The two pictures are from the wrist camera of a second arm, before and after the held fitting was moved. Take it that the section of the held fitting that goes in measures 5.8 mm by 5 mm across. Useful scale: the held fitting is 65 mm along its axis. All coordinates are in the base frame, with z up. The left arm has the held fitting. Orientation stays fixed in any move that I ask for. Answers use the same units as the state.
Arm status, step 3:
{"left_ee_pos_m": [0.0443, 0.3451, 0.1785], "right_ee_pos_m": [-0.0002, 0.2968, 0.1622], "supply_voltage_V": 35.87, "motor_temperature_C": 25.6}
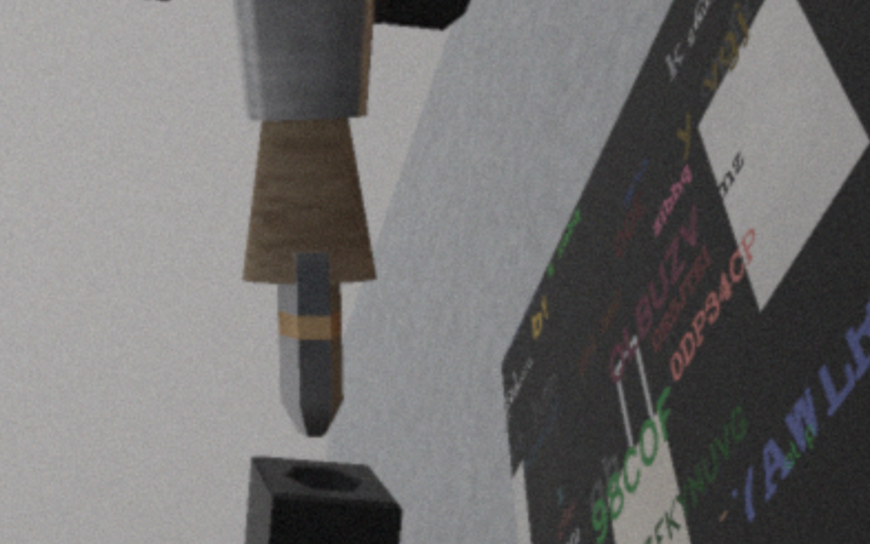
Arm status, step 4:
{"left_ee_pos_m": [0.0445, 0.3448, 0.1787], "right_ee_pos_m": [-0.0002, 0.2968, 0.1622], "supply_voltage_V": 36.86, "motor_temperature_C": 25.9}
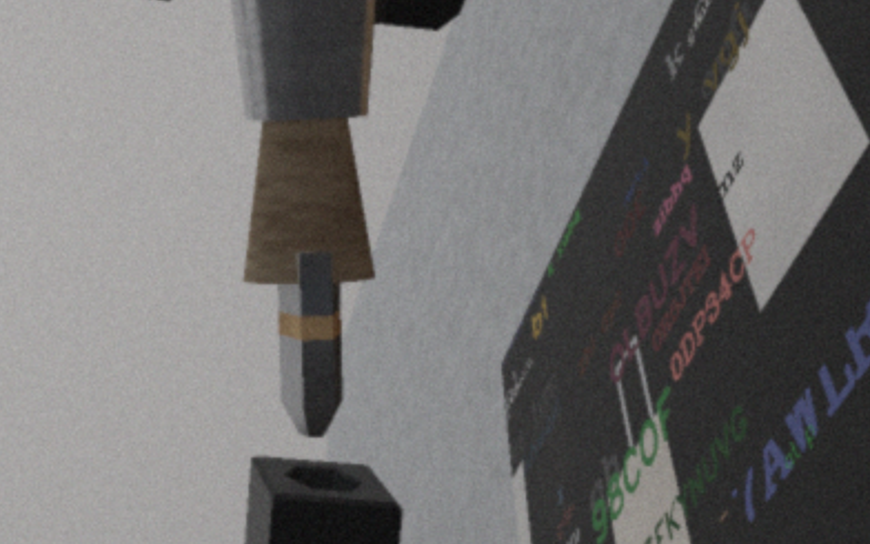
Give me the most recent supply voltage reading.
36.86 V
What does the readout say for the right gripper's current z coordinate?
0.1622
